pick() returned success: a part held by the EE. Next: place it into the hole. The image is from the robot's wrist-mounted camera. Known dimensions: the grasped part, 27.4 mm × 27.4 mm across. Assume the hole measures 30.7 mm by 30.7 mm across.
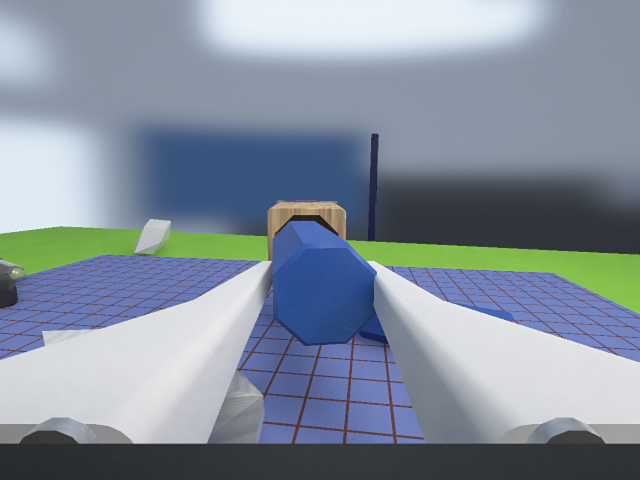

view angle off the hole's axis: 10.3 deg

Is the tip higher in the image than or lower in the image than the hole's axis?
lower
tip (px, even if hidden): [301, 249]

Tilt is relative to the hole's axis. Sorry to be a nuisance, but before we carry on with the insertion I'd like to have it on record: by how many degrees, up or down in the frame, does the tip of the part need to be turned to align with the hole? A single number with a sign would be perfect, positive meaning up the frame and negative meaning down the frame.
+1.7°

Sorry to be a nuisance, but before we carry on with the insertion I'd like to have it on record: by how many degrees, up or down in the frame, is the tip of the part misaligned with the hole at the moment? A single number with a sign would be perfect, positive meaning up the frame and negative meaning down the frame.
-1.7°
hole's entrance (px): [306, 246]

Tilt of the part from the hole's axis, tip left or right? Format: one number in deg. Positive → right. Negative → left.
-5.8

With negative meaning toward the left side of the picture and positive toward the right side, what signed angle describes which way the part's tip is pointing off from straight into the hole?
-5.8°

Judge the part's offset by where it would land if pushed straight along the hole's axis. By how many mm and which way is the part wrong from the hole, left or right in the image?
2 mm left

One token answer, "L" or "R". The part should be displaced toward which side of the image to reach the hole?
R

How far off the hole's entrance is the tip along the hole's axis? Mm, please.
Hard to tell from nearly end-on: probably 0 to 18 mm. A look from the side would settle it.
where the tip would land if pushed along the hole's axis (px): [302, 248]
